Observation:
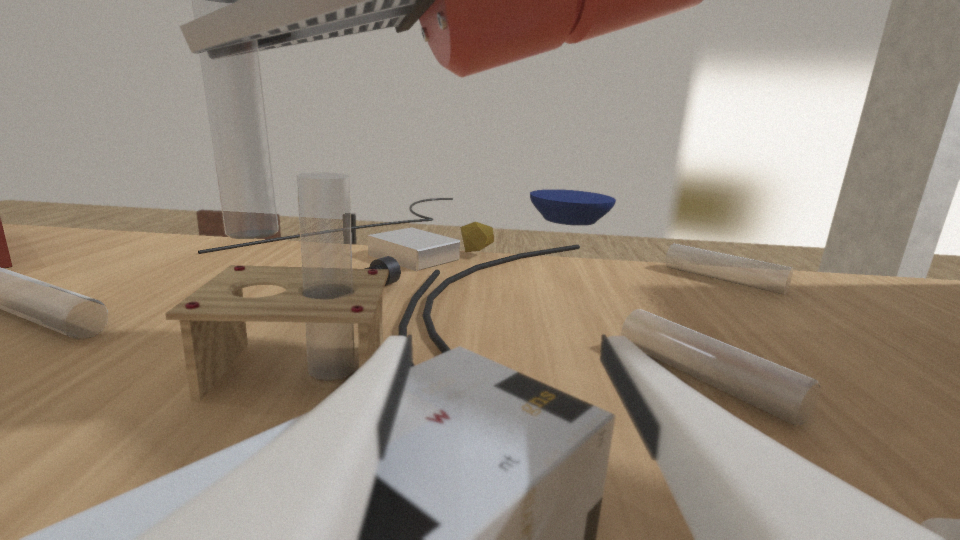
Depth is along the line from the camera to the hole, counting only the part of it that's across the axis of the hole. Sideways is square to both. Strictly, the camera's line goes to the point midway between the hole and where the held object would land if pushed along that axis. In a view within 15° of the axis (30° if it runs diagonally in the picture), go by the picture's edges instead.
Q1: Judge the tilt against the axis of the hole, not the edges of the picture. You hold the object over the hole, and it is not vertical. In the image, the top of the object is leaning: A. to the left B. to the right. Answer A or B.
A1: A
